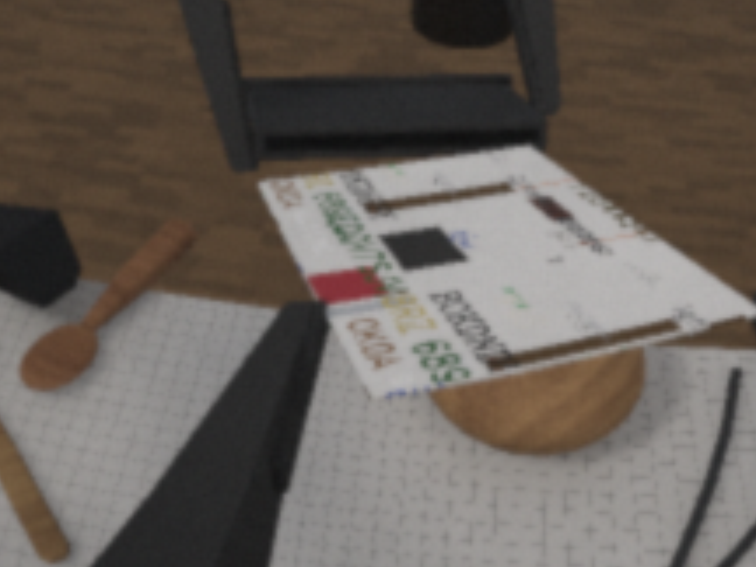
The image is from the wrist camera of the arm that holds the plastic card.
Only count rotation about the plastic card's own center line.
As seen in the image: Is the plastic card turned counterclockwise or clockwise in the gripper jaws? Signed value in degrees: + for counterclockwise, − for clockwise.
1

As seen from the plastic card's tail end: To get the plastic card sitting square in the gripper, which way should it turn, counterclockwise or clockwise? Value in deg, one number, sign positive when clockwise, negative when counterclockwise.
1
